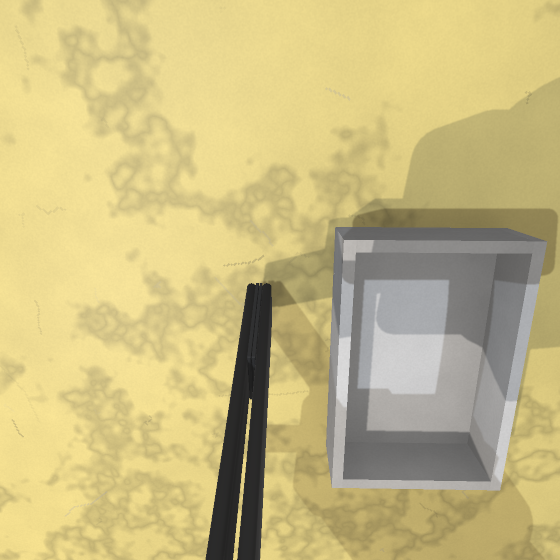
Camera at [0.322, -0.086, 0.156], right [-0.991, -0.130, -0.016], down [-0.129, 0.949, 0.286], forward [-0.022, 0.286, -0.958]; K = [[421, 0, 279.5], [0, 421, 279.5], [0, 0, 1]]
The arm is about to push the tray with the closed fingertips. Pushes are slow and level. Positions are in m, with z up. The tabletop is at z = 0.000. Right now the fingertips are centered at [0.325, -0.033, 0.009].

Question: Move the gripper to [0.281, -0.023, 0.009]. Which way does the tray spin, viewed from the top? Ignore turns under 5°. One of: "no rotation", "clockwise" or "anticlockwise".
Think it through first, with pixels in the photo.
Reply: The push goes from [260, 301] to [373, 340].
In the photo, it goes mostly right.
The center of mass is at [415, 355].
The push's line passes through the center of mass.
Pushing right, through the center of mass, slides it with almost no turn.
Answer: no rotation
